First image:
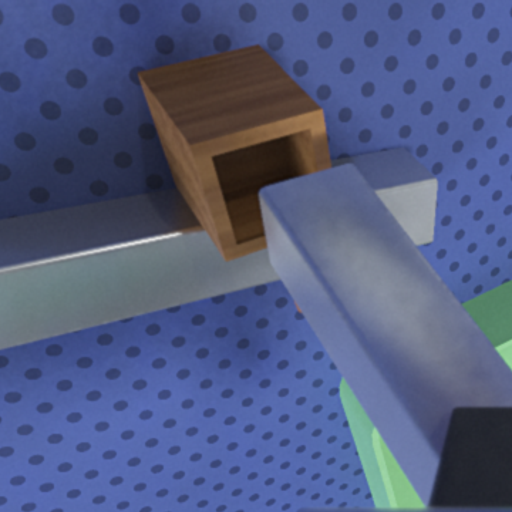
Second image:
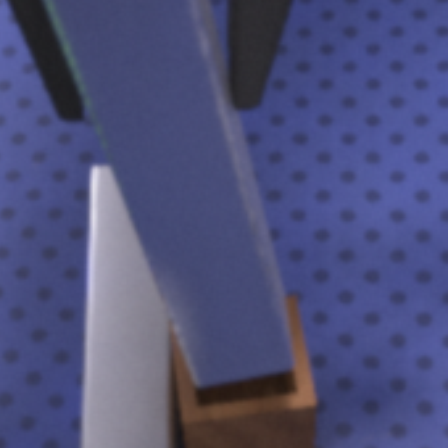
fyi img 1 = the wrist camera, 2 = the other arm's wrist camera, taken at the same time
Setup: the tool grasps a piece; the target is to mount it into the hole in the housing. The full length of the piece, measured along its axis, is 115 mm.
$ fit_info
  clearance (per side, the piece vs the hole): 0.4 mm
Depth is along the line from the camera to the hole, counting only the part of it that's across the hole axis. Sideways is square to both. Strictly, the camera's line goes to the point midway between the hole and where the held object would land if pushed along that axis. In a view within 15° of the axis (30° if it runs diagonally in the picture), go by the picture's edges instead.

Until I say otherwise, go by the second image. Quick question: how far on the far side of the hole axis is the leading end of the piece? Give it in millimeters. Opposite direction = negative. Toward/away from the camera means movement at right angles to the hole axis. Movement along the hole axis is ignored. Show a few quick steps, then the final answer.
The second image: tip at (239,335), hole at (240,357)
The first image: tip at (311,215), hole at (272,188)
Let g be the gap along the axis, d the offset away from the second image's camera, and s the offset to the right in the second image
s ≈ 0.0 mm
In the second image it looks 4.4 mm out along the axis: 0.55 g + 0.84 d = 4.4
In the first image it looks 8.5 mm out along the axis: 0.57 g - 0.39 d - 0.72 s = 8.5
Solving: g = 12.8 mm, d = -3.1 mm
Final answer: -3.1
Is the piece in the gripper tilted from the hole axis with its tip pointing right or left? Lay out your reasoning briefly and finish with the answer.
Tip at (239,335)
50 mm back along its center line: (187,175)
If it were straight, that would be at (229,167)
The difference has a component of 42.5 px left
At about 6.0 px/mm, that's 42.5 / 6.0 = 7.1 mm
Its tail end leans asin(7.1 / 50) = 8° that way, so its tip points right
Final answer: right
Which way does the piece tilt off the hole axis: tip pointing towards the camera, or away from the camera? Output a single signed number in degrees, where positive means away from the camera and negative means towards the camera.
1
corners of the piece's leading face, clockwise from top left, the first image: (257,188), (355,161), (357,238), (271,266)
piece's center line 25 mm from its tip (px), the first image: (369,298)
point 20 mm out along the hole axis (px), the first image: (312,237)
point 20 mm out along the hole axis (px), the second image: (237,301)
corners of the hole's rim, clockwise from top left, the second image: (184,323), (283,309), (298,393), (197,407)
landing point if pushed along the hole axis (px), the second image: (241,370)
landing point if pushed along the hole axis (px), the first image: (286,185)
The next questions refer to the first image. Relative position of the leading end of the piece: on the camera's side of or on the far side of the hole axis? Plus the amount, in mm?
1.5 mm to the far side
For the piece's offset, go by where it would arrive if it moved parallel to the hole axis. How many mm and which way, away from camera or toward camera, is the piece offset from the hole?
1.5 mm away from the camera.
